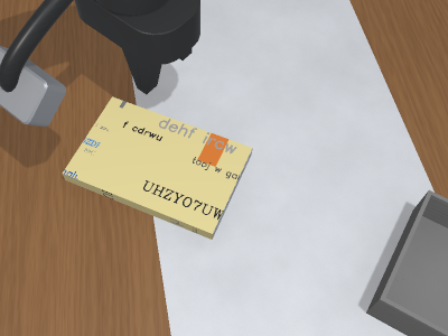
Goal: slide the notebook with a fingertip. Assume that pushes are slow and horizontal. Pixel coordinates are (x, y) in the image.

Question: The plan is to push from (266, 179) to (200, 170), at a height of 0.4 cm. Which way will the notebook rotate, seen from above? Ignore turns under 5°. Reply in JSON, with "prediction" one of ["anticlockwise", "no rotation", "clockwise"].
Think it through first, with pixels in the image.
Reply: In the image, it goes mostly left.
The center of mass is at (159, 163).
The push's line passes through the center of mass.
Pushing left, through the center of mass, slides it with almost no turn.
Answer: {"prediction": "no rotation"}
